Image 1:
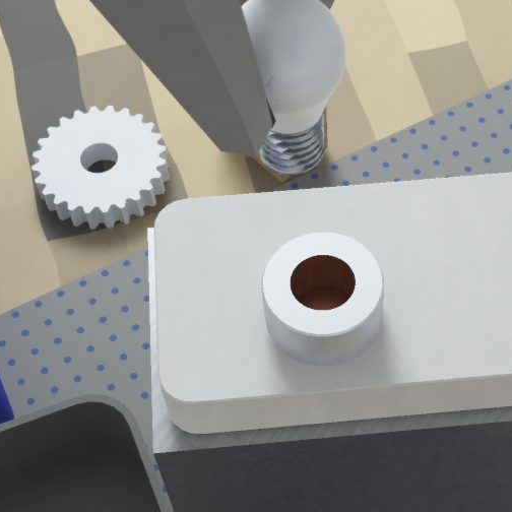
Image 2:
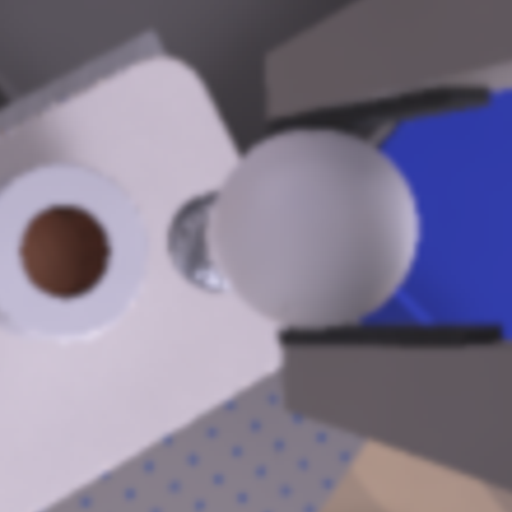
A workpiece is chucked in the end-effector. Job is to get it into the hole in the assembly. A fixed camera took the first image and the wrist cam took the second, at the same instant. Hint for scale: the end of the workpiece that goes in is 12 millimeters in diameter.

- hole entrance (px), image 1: [322, 282]
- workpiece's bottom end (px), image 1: [291, 149]
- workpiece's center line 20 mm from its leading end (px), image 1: [286, 73]
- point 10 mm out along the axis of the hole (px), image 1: [321, 255]
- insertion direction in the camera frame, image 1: [0.00, 0.47, 0.88]
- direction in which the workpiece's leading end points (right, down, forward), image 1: [0.00, 0.47, 0.88]
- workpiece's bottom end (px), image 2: [213, 241]
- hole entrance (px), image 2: [65, 251]
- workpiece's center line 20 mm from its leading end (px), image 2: [290, 232]
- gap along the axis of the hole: 40 mm
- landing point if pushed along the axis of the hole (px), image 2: [100, 256]
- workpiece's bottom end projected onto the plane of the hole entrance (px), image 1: [300, 271]
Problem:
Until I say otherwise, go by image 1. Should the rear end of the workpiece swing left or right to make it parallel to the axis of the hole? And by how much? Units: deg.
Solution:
0°
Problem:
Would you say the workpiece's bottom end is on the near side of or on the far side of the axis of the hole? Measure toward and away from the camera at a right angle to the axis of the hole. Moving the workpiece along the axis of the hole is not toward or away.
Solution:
far side
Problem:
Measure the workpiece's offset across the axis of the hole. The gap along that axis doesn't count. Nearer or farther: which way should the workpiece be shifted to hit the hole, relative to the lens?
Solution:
Nearer
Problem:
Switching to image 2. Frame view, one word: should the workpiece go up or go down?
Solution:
up
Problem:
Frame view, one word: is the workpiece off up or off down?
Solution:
down
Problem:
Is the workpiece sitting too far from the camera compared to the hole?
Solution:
Yes
